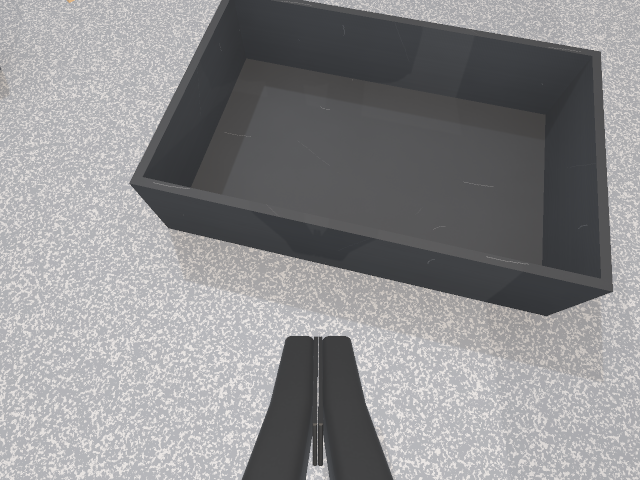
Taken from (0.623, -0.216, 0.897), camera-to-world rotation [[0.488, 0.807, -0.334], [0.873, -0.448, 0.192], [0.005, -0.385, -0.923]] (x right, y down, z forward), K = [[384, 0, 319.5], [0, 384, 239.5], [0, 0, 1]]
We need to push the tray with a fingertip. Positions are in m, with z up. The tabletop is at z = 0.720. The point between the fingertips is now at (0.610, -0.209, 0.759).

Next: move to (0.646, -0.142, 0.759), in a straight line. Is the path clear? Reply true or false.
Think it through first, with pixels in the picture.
Path of the gripper's tip: (318, 353) to (535, 350)
Height above the table: 0.039 m to 0.039 m
Nothing is in the way.
Answer: true

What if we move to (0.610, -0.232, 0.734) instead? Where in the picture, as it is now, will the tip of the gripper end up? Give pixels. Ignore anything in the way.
(266, 390)

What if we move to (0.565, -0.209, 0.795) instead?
(244, 203)

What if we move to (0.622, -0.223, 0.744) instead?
(300, 408)
